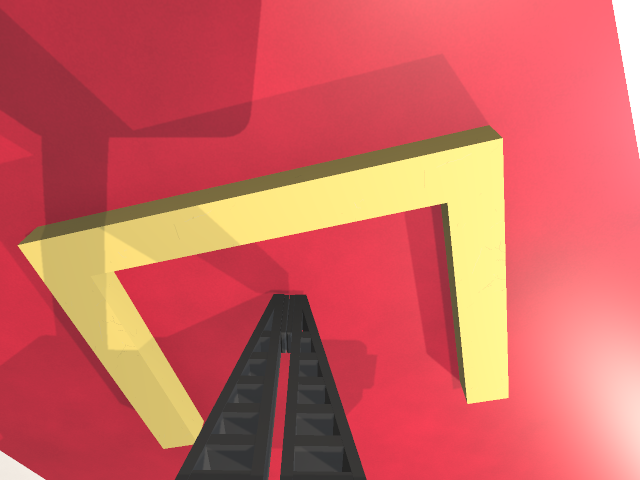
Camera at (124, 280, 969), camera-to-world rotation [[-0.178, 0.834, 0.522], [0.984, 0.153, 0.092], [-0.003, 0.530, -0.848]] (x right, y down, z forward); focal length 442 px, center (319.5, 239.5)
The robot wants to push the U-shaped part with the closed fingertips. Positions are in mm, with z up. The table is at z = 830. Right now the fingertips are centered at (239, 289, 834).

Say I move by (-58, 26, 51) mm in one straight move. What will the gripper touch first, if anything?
Nothing
